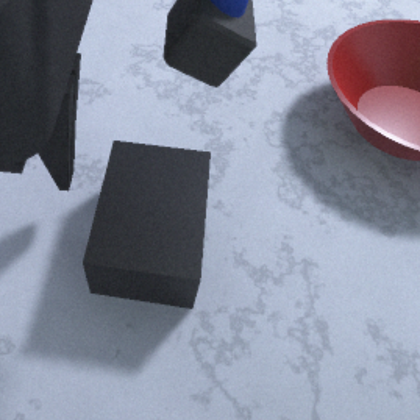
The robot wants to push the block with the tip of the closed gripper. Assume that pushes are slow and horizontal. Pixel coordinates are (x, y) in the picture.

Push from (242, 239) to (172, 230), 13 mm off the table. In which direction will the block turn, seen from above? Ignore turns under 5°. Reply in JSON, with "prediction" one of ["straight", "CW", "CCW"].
{"prediction": "straight"}
